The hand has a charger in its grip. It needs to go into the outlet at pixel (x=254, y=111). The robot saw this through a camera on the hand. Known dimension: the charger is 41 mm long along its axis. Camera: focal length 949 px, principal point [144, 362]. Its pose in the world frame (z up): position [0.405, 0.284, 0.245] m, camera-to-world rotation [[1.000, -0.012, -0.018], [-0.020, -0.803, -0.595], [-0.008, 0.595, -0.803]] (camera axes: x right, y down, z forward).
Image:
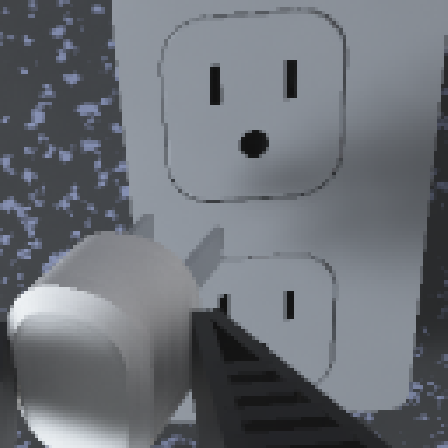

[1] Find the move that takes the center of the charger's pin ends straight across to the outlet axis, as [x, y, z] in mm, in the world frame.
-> [12.1, 21.2, 0.0]
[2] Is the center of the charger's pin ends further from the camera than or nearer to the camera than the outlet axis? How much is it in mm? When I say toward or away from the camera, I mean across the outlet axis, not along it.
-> 19.3 mm further
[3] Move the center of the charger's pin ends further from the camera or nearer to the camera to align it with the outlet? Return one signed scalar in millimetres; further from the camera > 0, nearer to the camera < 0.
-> -19.3
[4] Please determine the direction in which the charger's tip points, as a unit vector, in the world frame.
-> [0.41, -0.03, -0.91]
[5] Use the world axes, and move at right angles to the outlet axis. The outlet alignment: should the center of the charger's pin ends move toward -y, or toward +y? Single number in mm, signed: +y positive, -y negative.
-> 21.2
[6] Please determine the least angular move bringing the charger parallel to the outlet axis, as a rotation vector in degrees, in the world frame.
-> [2, 24, 0]
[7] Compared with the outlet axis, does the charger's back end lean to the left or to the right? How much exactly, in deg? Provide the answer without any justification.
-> 24 deg left
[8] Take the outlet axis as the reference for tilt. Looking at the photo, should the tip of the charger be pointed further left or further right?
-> It should be pointed further left.
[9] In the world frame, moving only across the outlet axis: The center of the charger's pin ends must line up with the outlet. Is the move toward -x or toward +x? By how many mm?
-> 12.1 mm +x
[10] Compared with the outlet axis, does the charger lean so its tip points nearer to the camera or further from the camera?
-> Further
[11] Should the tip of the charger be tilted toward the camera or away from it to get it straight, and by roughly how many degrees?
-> Toward the camera, 5°
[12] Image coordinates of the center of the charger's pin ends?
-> [184, 262]
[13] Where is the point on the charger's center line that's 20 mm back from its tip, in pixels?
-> [134, 319]
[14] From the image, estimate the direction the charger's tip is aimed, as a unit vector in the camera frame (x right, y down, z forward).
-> [0.42, -0.52, 0.74]
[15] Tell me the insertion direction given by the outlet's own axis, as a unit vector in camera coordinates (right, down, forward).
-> [0.01, -0.60, 0.80]
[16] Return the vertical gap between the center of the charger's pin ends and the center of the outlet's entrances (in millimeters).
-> 14.3
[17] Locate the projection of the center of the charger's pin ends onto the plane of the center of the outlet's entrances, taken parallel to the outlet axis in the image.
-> [182, 223]
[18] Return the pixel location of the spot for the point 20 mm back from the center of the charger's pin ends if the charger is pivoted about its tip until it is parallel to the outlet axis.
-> [187, 328]
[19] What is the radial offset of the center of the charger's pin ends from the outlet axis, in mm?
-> 24.4
